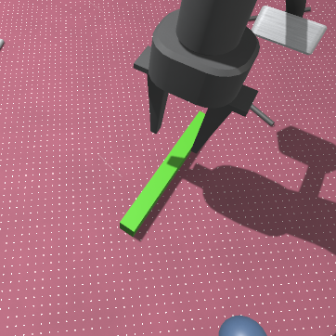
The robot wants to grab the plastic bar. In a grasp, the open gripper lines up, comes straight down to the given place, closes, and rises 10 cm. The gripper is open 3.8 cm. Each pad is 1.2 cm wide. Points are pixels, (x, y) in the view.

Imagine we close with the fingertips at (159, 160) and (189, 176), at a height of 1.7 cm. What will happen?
It's held firmly, and lifts cleanly.
